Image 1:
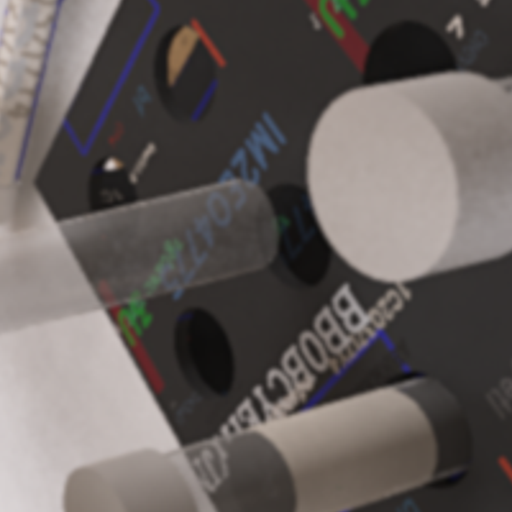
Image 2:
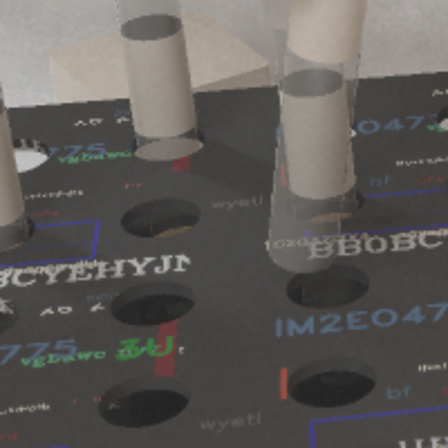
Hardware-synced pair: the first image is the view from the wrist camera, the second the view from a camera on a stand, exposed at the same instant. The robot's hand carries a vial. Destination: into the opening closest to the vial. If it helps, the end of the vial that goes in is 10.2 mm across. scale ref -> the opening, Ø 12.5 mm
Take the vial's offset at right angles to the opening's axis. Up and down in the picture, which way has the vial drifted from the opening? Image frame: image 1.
Up
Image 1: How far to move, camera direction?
2.4 mm away from the camera.
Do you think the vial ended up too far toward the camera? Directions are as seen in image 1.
Yes
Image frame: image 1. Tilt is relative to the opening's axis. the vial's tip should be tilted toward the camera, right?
no
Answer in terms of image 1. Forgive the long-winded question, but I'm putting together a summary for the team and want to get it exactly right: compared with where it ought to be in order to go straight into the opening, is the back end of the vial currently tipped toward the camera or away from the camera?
Away
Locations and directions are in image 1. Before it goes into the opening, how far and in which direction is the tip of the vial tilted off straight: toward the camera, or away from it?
11° toward the camera
